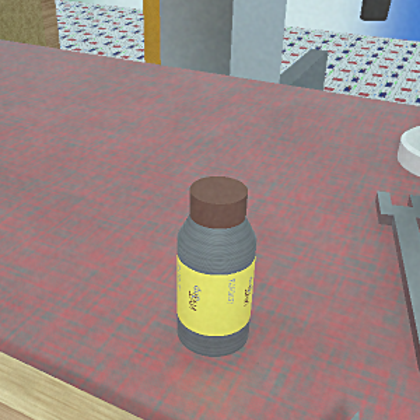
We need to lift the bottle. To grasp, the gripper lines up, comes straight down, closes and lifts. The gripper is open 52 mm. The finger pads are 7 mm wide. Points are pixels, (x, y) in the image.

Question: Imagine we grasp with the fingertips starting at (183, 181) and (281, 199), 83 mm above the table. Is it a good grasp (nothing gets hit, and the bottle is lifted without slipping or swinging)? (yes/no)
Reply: no
